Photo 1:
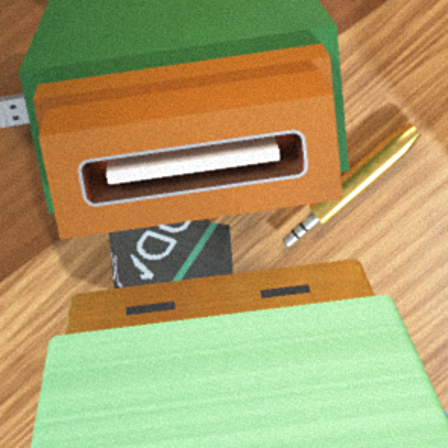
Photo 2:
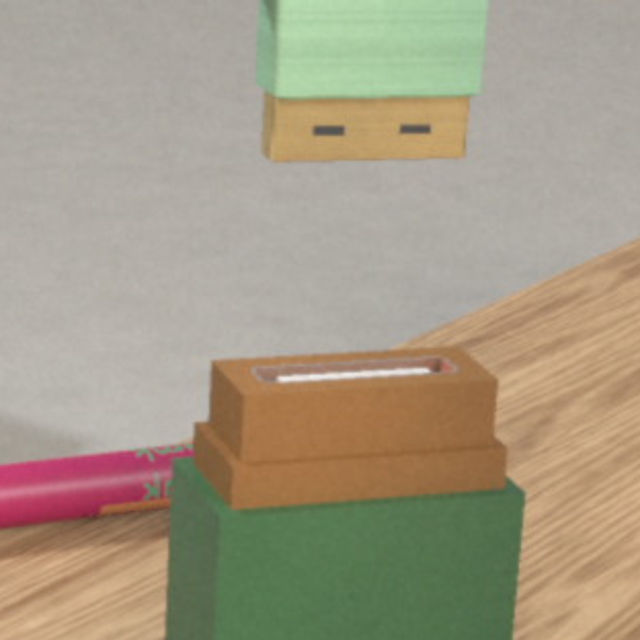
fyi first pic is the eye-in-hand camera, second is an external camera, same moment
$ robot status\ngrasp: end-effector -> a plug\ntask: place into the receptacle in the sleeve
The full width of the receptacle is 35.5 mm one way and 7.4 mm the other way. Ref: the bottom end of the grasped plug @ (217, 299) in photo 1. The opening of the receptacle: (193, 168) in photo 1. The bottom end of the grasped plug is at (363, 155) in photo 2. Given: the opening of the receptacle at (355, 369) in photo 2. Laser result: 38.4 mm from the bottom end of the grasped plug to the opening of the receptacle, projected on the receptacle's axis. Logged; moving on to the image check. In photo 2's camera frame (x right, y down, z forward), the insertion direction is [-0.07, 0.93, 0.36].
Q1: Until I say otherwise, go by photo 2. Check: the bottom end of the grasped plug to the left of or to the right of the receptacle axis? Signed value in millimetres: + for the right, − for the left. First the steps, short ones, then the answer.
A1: Leading end at (363, 155), receptacle at (355, 369)
Gap along the axis ≈ 38.4 mm
Pushed straight in, it lands at (349, 371)
Its miss has a component of 5.4 px to the left
Scale that way ≈ 5.75 px/mm
Offset = 5.4 / 5.75 = 0.9 mm
Answer: -0.9
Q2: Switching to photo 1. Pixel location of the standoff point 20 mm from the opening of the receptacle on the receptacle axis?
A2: (200, 229)
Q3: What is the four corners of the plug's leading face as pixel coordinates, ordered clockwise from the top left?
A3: (69, 293), (360, 256), (364, 304), (78, 340)
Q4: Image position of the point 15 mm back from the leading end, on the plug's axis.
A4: (228, 380)
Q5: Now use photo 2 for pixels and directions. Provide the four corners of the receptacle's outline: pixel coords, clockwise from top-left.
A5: (251, 368), (441, 357), (457, 371), (265, 382)
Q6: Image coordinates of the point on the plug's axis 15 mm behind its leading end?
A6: (369, 67)
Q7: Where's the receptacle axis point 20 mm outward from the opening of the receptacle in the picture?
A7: (362, 259)
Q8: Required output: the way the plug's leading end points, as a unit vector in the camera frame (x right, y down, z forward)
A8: [-0.07, 0.93, 0.36]
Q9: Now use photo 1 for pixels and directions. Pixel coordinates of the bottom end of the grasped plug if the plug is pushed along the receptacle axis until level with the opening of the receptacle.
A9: (200, 164)
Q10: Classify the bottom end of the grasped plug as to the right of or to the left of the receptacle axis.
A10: right
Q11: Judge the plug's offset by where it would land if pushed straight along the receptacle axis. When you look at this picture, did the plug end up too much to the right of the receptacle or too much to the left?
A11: right
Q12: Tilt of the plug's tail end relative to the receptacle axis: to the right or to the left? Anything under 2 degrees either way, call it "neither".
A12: neither
